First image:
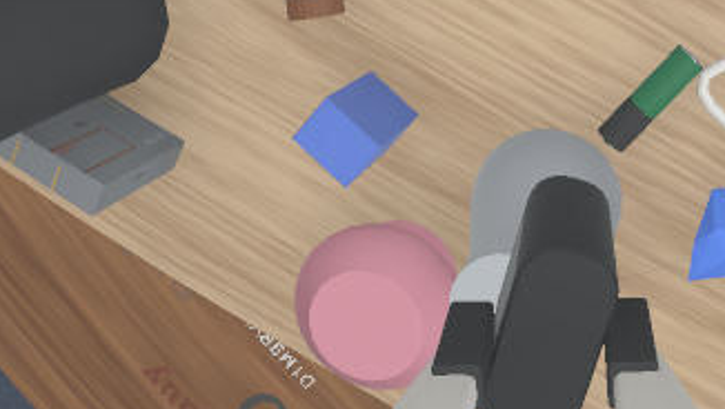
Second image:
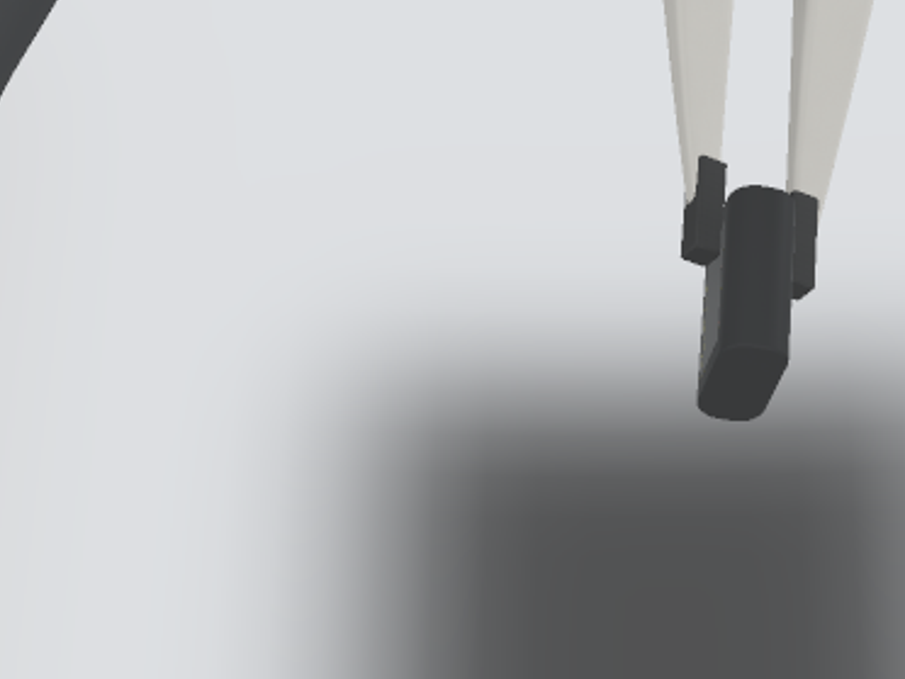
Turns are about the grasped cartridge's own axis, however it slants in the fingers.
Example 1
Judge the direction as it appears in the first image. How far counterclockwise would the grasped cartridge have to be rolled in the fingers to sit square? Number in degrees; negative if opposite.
18

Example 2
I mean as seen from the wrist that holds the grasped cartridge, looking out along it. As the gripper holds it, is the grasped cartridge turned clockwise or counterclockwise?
Clockwise

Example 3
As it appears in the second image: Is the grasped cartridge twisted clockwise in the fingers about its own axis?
No

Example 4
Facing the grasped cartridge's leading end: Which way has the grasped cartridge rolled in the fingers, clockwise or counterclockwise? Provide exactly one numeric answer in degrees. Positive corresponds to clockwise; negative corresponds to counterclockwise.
-18
